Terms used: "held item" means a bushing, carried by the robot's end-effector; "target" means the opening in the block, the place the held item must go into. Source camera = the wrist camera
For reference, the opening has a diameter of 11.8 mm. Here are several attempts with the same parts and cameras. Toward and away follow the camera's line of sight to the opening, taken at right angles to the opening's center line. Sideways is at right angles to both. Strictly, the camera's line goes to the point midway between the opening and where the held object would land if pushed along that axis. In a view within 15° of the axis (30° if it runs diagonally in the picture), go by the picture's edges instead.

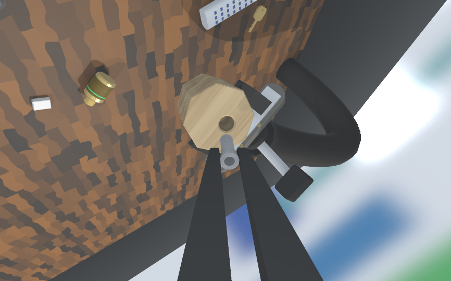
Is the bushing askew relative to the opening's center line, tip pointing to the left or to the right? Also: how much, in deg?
10 deg right
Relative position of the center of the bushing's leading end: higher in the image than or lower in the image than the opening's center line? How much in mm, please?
8 mm lower
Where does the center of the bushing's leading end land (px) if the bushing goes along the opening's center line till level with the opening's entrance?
(222, 134)
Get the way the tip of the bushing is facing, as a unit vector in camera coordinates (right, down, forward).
[-0.02, -0.49, 0.87]

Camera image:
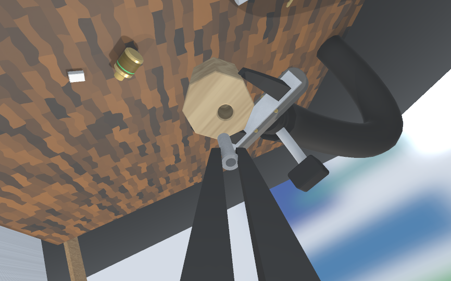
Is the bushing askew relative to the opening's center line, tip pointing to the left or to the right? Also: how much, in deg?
5 deg left
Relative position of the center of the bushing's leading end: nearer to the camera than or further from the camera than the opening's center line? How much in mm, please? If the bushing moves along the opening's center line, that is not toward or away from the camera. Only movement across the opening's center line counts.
13 mm further
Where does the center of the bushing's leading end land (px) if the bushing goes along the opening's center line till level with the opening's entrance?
(222, 128)
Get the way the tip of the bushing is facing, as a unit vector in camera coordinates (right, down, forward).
[-0.12, -0.55, 0.83]

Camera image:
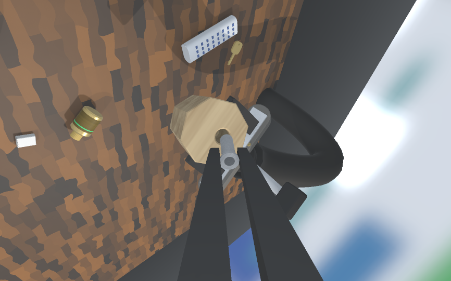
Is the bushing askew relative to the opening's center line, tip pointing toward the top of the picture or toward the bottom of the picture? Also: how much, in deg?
21 deg up
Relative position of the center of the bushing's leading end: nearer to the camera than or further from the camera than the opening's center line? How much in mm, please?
1 mm nearer
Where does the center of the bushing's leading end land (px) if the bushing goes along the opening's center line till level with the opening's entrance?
(220, 136)
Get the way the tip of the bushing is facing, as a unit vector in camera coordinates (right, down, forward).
[-0.02, -0.49, 0.87]
